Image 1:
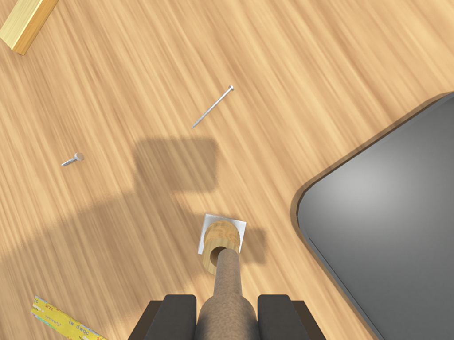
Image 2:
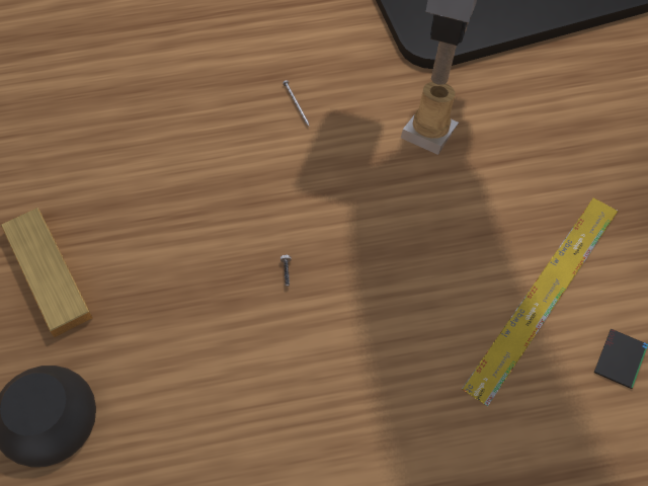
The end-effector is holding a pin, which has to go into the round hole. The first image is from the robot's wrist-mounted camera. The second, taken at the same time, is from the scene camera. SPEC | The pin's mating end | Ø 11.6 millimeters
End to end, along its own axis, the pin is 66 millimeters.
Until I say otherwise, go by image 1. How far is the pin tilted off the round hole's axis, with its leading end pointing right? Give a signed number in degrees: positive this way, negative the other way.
0.8
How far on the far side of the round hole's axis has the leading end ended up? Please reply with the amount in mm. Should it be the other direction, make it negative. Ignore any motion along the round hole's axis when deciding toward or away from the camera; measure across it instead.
-2.3
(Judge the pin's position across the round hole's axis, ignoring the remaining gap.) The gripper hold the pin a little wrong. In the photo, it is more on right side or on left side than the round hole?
Right side
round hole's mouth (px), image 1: [220, 257]
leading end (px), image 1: [228, 258]
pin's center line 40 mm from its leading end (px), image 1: [227, 312]
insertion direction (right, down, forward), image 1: [0.00, -0.02, 1.00]
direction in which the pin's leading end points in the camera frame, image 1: [0.01, -0.02, 1.00]
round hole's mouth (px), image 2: [439, 91]
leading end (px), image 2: [439, 79]
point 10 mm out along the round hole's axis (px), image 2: [441, 80]
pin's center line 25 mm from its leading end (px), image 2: [446, 49]
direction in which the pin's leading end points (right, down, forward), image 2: [-0.09, 0.64, 0.76]
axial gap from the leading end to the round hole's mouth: 7.0 mm
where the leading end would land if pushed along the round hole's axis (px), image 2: [437, 87]
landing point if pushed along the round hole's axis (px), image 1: [228, 253]
